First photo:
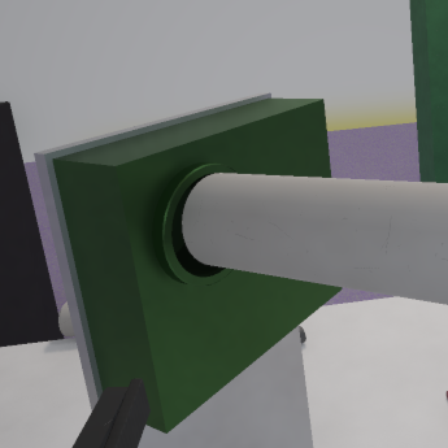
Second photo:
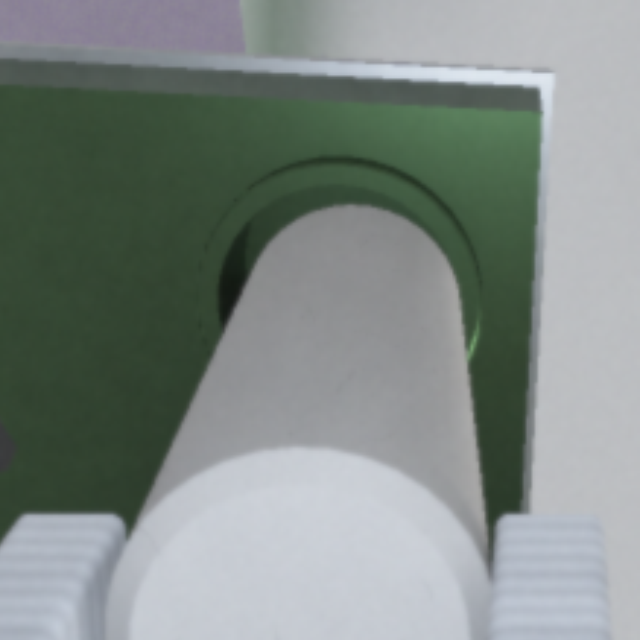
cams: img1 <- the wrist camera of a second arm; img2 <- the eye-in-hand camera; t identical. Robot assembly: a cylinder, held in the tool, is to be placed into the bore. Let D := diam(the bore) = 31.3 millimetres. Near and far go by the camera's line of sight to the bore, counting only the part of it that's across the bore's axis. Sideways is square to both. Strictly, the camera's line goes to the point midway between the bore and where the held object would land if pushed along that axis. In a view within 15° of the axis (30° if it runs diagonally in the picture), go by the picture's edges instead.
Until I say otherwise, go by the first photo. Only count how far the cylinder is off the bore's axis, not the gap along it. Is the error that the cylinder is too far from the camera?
No
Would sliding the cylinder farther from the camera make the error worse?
No
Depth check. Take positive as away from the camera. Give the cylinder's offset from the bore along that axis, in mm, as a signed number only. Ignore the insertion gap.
-0.8
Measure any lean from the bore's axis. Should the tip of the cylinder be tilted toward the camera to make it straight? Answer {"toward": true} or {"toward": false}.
{"toward": true}
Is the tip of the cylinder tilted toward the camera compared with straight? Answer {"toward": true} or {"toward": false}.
{"toward": false}
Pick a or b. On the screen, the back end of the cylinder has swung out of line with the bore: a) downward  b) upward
b
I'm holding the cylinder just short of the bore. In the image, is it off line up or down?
up
